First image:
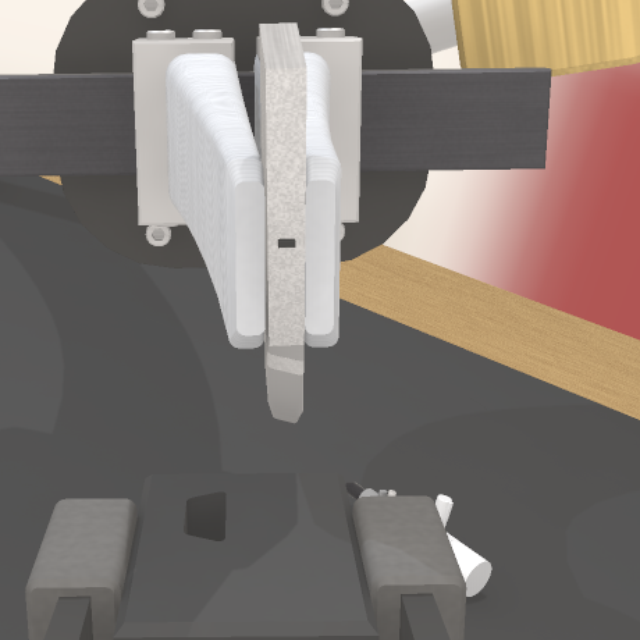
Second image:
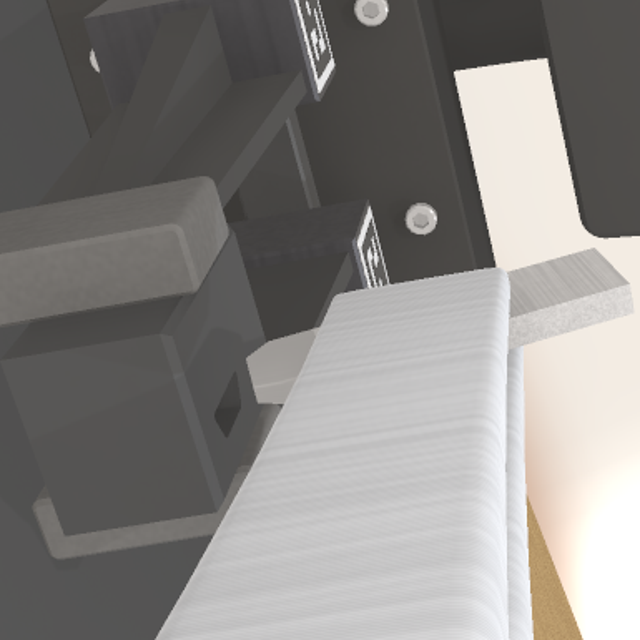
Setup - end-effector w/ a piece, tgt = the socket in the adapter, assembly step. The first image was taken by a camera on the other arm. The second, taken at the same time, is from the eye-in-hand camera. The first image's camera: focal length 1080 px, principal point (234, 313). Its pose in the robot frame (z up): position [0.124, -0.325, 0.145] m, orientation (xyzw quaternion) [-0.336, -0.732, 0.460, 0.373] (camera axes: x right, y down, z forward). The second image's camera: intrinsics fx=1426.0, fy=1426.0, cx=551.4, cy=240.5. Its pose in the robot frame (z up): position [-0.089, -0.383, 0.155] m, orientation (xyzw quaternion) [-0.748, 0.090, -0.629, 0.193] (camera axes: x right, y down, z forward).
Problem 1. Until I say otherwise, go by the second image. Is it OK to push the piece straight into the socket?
Not yet. Swing the piece's tail end 7 degrees toward the bottom of the picture and 17 degrees to the near side, pivoting on its tip. Shift the piece 2 mm toward the bottom of the picture and 13 mm to the far side. Then slide it straight in.
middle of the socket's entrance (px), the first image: (205, 515)
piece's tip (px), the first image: (283, 402)
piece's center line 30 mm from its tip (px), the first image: (282, 109)
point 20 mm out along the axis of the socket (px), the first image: (200, 296)
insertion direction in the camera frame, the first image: [0.01, 0.96, 0.27]
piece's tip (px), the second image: (252, 382)
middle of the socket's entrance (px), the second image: (229, 406)
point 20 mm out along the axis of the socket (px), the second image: (424, 375)
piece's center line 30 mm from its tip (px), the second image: (561, 294)
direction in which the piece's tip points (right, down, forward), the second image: [-0.94, 0.26, -0.22]
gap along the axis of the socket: 7 mm
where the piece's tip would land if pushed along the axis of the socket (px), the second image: (182, 393)
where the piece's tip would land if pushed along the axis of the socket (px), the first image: (283, 465)
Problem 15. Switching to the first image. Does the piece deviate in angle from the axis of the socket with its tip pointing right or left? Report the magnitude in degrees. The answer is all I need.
right, 1 degree
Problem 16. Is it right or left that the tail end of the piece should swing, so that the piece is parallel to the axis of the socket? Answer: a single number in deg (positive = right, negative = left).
1
